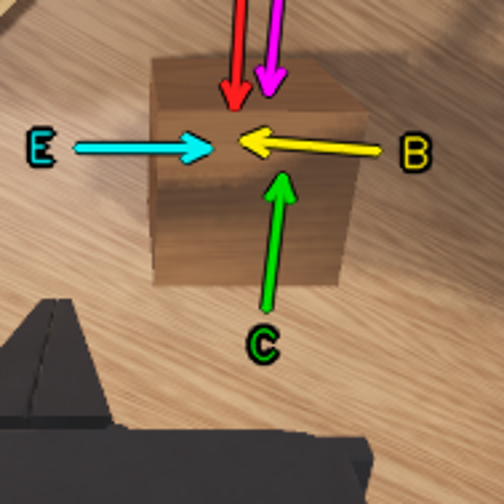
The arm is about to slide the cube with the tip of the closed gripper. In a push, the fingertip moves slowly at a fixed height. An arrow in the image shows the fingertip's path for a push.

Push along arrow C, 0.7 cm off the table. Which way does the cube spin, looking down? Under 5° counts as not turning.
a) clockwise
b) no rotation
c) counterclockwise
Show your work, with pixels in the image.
The push goes from [266, 308] to [282, 177].
In the image, it goes mostly up.
The center of mass is at [238, 165]. Projected to the push's height, it's at [228, 140].
The push's line passes right of the center of mass.
Pushing up, right of the center of mass, turns it counterclockwise.
Answer: c
